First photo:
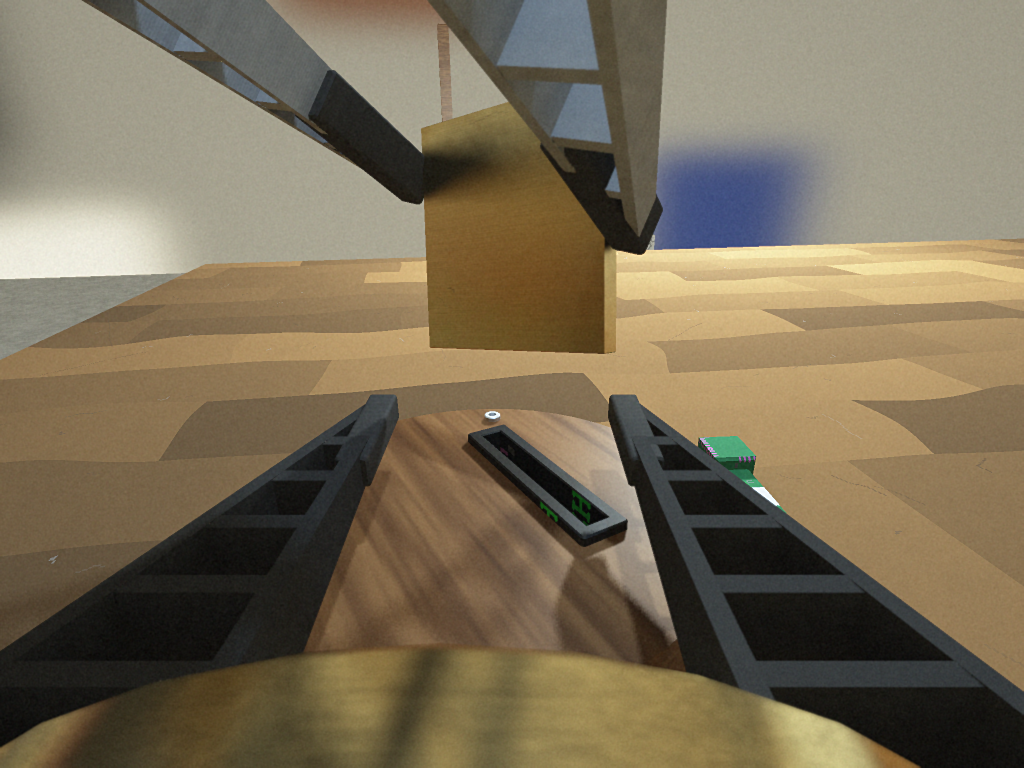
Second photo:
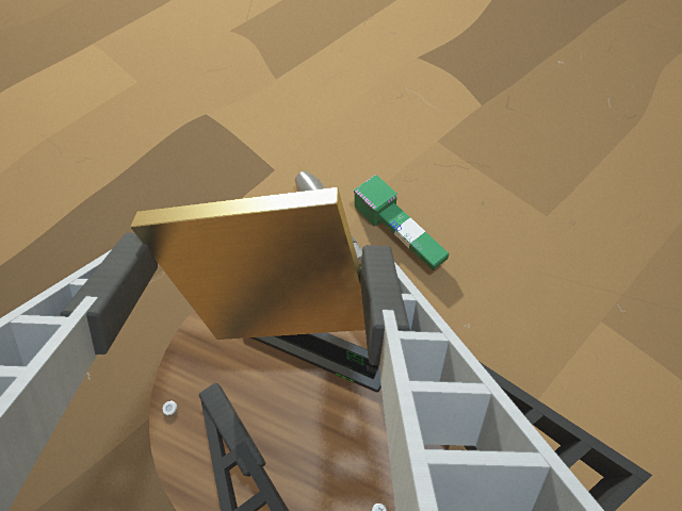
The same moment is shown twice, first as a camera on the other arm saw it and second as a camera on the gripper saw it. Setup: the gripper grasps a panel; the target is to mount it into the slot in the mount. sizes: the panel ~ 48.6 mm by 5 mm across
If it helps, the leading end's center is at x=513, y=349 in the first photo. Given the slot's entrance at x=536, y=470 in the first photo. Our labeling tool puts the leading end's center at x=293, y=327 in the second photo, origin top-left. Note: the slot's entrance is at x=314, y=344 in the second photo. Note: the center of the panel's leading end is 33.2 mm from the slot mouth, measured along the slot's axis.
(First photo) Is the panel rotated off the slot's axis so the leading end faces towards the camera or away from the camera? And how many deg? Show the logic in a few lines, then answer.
If it were straight, the panel would be seen about 72° from end-on
It's seen about 86° from end-on
Its rear end leans 86 - 72 = 14° away from the camera, so its leading end points towards the camera
So: Towards, 14°

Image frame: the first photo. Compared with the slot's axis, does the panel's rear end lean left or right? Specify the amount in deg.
Left, 1°

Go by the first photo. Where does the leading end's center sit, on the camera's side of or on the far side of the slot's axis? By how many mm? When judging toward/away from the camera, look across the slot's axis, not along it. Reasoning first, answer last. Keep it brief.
The first photo: leading end at x=513, y=349, slot at x=536, y=470
The second photo: leading end at x=293, y=327, slot at x=314, y=344
Let g be the gap along the axis, d the offset away from the first photo's camera, and s the offset to the right in the first photo
s ≈ -5.5 mm
In the first photo it looks 26.9 mm out along the axis: 0.86 g + 0.51 d + 0.01 s = 26.9
In the second photo it looks 6.7 mm out along the axis: 0.33 g + 0.9 d + 0.28 s = 6.7
Solving: g = 33.1 mm, d = -3.0 mm
So: Camera's side, 3.0 mm

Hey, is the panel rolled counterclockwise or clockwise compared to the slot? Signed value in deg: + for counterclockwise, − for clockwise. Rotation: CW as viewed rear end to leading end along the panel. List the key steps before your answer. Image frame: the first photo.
Across its leading end, its midline runs from x=436, y=347 to x=610, y=353
Matched to the slot, that would run from x=467, y=345 to x=577, y=356
So it's rolled about 23° counterclockwise
So: +23

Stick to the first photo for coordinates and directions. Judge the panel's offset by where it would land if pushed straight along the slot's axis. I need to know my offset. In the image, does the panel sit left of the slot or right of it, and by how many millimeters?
Left of it, 5.5 mm

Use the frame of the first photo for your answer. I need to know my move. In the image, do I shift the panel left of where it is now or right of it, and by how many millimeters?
Right of it, 5.5 mm
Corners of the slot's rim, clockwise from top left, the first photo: x=482, y=435, x=500, y=430, x=607, y=516, x=586, y=524
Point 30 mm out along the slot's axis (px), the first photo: x=537, y=358
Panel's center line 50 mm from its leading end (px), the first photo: x=509, y=115
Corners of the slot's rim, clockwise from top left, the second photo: x=259, y=313, x=379, y=364, x=373, y=378, x=251, y=326
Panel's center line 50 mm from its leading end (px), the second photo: x=234, y=212
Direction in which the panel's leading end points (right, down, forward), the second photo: [0.20, 0.63, 0.75]
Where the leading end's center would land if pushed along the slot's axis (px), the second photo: x=305, y=359
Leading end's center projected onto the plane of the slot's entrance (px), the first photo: x=514, y=476
